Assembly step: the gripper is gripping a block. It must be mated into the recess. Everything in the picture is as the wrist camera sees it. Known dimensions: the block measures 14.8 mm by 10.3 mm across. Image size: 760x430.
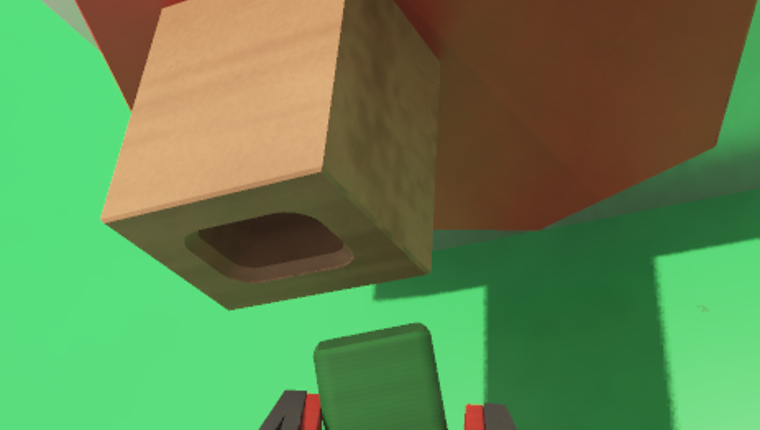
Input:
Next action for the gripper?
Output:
Tilt the block's back end 16.4 deg left and 29.4 deg to the near side, pivoting on its tip. Twist it 29.1 deg counterclockwise, as seen from its back end. Shift the block 13.8 mm left and 10.1 mm to the near side. Then guide it straight in.
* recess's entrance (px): (269, 249)
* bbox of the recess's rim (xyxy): [186, 214, 350, 280]
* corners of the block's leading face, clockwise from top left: (318, 341), (420, 321), (425, 329), (317, 351)
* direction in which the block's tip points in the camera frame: [-0.18, -0.97, 0.17]
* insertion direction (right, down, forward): [0.05, -0.76, 0.65]
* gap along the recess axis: 5.2 mm
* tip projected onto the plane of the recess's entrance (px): (373, 297)
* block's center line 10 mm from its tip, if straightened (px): (363, 415)
